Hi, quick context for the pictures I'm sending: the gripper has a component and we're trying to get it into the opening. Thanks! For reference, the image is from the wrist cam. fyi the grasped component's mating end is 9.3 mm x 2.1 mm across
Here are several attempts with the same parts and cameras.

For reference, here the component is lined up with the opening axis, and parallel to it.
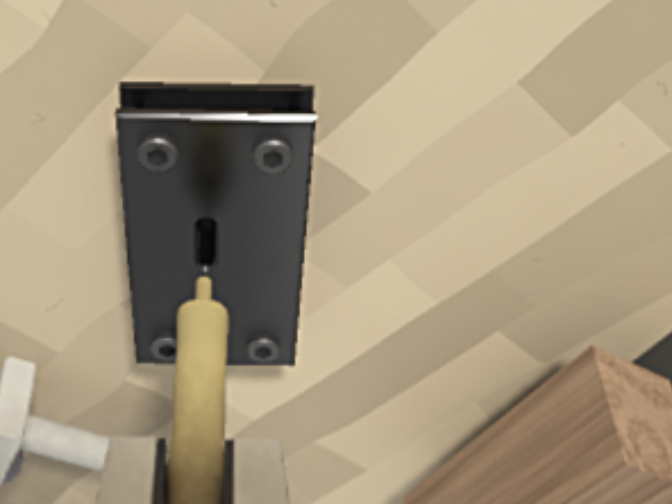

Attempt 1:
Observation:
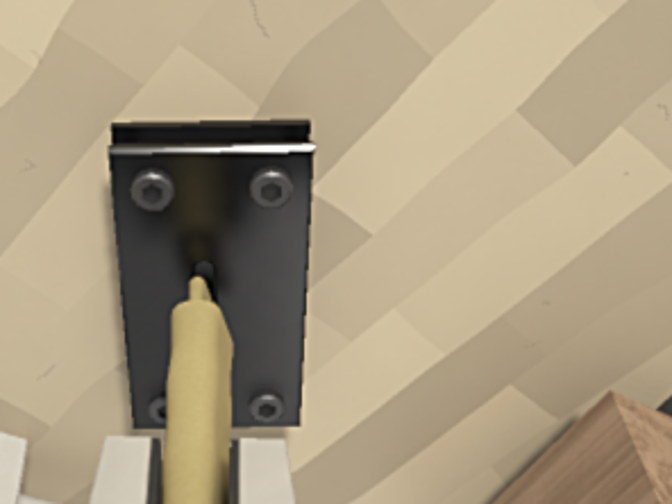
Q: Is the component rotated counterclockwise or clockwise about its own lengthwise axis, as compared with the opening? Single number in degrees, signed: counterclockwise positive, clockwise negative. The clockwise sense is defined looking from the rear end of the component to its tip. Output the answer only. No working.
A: 14
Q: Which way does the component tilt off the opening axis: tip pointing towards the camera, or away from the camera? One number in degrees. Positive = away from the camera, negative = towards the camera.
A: -8
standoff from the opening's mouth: 2 mm

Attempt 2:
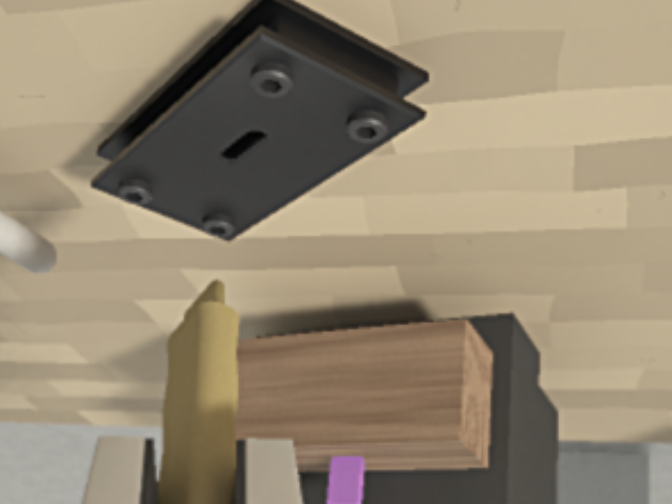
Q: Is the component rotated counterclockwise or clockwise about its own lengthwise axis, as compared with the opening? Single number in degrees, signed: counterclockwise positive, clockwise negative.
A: 1
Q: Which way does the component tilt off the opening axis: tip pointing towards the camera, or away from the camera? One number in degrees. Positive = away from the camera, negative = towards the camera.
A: 22
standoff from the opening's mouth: 22 mm

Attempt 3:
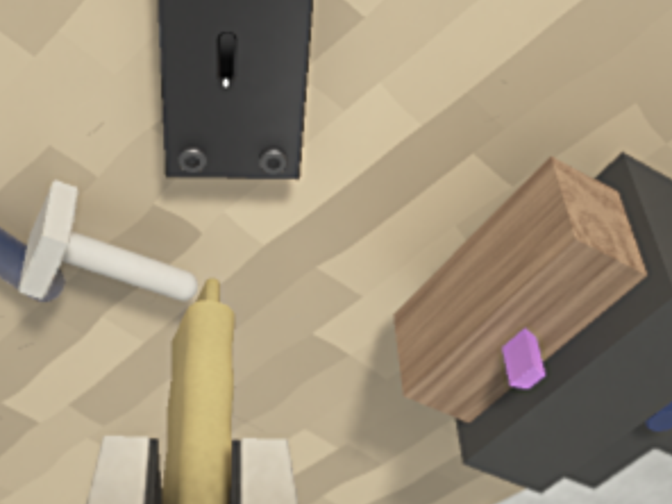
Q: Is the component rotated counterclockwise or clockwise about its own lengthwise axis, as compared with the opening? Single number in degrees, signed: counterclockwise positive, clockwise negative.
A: -20
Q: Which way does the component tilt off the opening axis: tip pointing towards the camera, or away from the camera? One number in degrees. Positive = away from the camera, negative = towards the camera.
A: 0
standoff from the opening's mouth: 60 mm

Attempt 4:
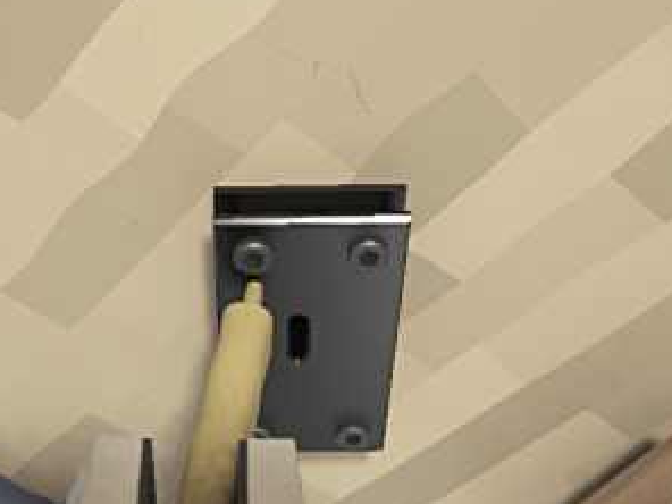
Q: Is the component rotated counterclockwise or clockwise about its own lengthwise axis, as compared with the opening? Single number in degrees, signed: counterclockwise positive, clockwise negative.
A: -2
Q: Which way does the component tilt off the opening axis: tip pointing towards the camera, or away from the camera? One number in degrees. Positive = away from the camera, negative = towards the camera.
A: 0
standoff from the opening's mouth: 2 mm

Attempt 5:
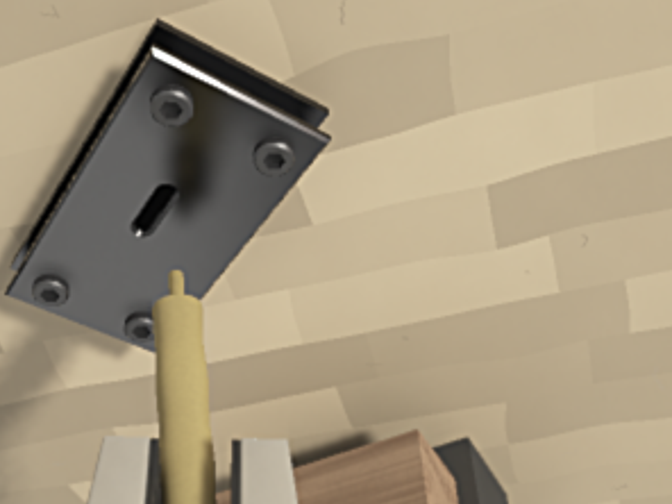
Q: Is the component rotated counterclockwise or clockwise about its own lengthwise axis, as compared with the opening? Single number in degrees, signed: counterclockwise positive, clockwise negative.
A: 30
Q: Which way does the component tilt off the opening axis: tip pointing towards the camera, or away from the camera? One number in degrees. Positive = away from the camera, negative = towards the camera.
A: -2
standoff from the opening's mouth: 10 mm

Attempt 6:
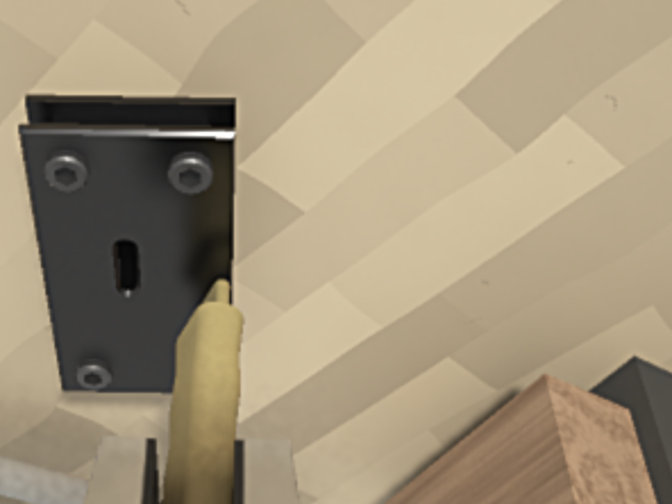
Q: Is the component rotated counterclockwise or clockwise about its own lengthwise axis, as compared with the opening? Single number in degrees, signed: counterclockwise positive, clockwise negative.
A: -24
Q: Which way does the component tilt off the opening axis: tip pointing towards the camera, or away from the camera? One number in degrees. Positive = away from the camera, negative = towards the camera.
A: 0
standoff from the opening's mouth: 1 mm

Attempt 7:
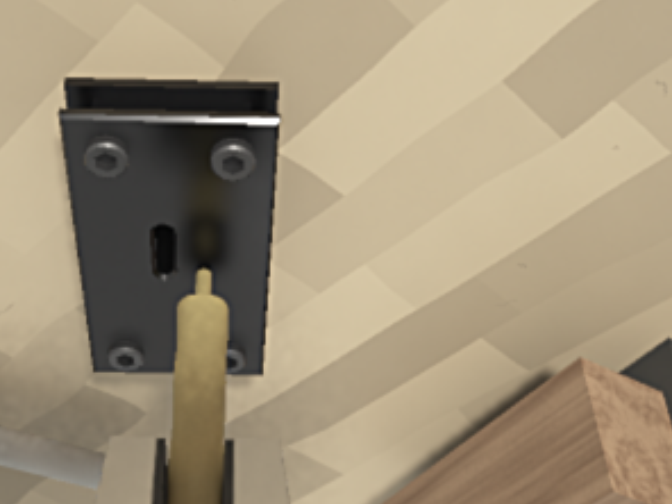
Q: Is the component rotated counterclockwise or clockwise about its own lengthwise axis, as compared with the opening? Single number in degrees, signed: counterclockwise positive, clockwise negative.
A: 0
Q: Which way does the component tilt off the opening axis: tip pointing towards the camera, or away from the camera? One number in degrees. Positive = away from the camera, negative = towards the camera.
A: 0
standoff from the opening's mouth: 2 mm
